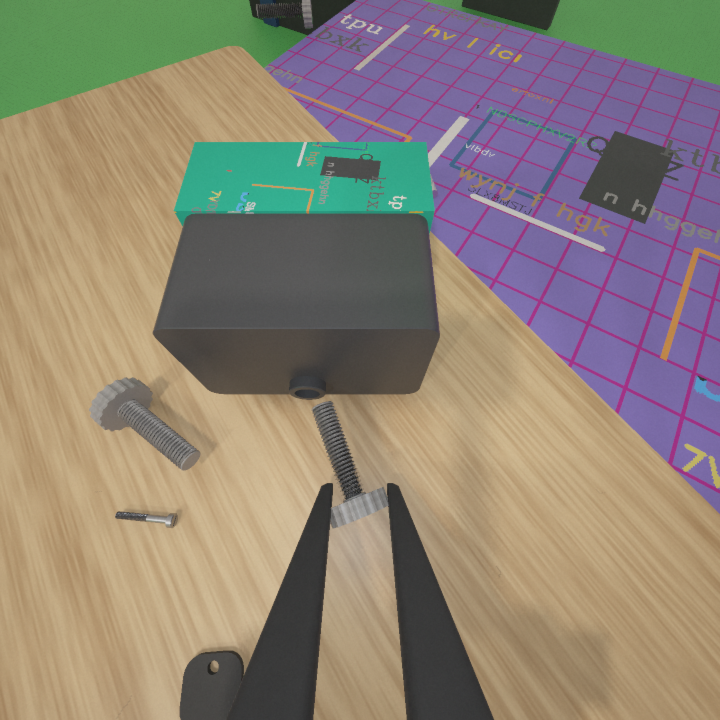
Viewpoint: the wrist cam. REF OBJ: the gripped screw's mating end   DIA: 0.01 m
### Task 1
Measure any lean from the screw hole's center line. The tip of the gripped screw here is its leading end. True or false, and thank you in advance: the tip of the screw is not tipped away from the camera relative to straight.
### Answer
True

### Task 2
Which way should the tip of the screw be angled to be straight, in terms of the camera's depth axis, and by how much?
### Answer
Away from the camera, 3°

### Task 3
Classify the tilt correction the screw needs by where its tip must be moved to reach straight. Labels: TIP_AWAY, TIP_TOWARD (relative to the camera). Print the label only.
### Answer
TIP_AWAY

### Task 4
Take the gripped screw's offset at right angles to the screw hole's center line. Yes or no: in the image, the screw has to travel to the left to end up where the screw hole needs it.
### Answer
Yes

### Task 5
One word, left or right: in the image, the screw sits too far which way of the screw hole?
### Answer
right

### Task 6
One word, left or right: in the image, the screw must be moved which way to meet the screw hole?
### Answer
left

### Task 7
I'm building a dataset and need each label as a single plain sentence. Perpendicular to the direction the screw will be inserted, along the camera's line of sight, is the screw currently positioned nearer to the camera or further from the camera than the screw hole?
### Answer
It is positioned further from the camera.

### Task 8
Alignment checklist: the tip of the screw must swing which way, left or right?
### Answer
right

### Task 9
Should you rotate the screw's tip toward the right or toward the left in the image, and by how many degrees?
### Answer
Toward the right, 22°
